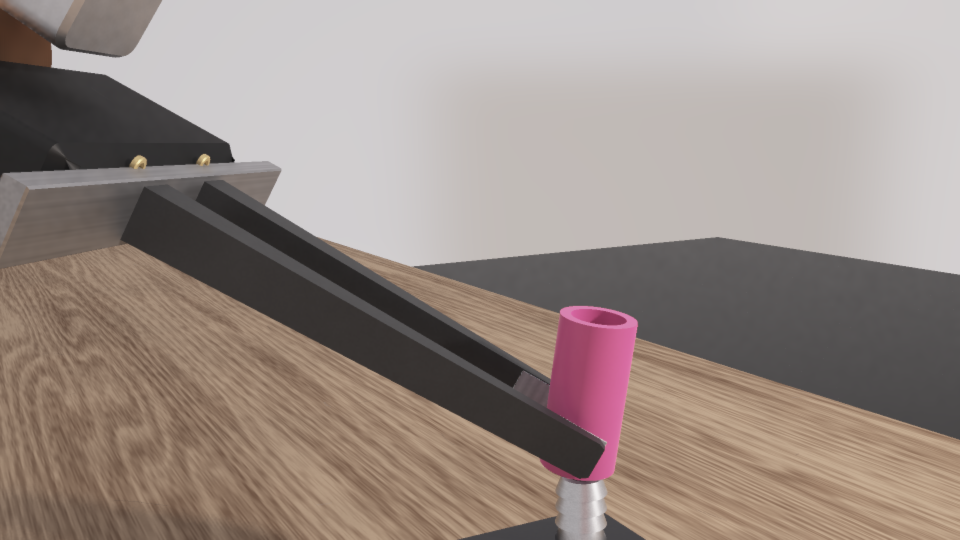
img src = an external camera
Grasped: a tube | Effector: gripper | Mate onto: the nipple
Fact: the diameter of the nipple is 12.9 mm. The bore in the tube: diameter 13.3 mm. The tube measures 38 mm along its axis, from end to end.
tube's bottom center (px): (576, 464)
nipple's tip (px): (581, 476)
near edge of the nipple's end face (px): (581, 484)
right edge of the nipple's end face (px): (602, 477)
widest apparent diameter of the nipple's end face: 41 px
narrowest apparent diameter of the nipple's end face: 16 px
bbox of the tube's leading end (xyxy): [539, 448, 614, 481]
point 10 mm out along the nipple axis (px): (582, 437)
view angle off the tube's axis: 66.3 deg
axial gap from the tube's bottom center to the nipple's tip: 3.3 mm
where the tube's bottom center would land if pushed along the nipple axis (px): (576, 477)
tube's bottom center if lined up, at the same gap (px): (581, 463)

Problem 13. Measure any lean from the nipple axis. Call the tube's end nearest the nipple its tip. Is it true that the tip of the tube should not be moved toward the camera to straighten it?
No

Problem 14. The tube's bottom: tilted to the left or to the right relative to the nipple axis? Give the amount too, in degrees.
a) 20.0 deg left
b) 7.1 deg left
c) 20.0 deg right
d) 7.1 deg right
b

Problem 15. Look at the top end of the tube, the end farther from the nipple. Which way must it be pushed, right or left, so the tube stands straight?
Left

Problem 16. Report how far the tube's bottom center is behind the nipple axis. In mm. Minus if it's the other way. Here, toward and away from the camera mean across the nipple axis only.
-0.9

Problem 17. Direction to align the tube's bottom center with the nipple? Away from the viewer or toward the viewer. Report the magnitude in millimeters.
away, 0.9 mm
